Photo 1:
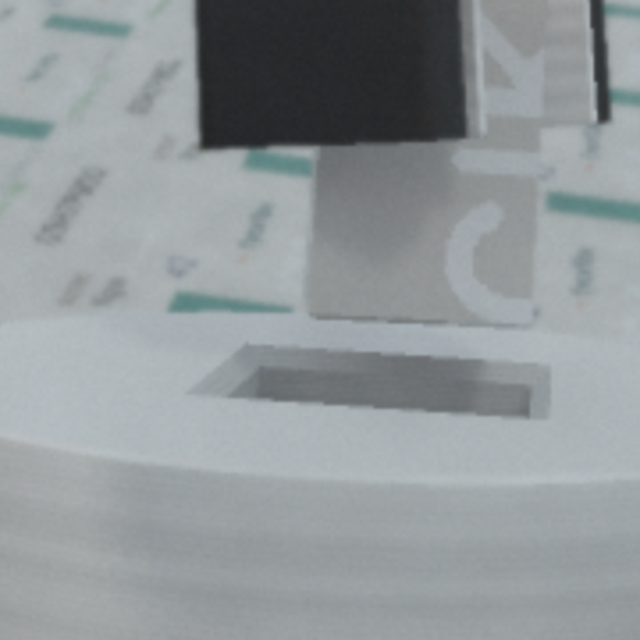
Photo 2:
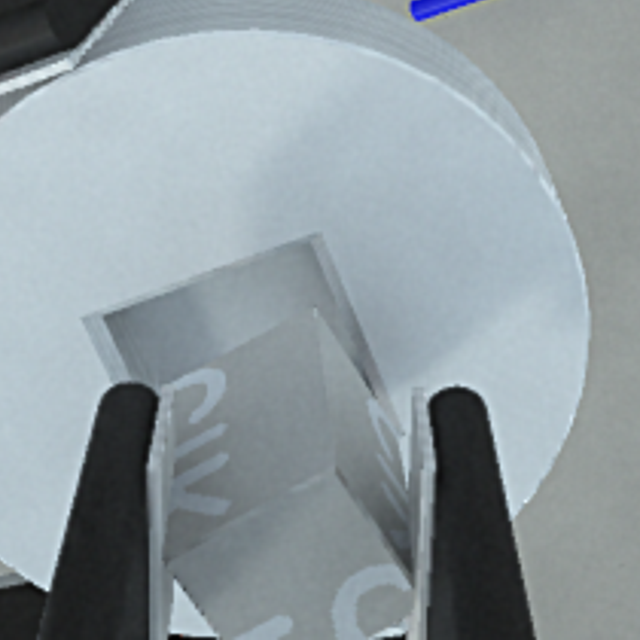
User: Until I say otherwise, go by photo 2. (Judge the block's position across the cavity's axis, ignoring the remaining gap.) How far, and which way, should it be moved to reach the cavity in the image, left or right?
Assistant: 3.9 mm left
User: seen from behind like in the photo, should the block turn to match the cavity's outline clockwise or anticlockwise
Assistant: clockwise
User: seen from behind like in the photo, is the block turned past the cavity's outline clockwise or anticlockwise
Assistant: anticlockwise
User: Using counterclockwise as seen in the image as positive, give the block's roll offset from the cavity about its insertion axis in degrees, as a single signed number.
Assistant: 9.1
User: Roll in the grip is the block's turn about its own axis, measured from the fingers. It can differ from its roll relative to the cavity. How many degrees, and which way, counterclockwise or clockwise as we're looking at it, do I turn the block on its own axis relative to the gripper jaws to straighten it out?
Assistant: 30.8 degrees clockwise
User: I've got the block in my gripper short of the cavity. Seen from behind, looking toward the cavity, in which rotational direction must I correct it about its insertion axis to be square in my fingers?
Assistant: Clockwise
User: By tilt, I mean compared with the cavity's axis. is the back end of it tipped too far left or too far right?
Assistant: right
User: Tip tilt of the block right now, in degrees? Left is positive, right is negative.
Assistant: +1.9°
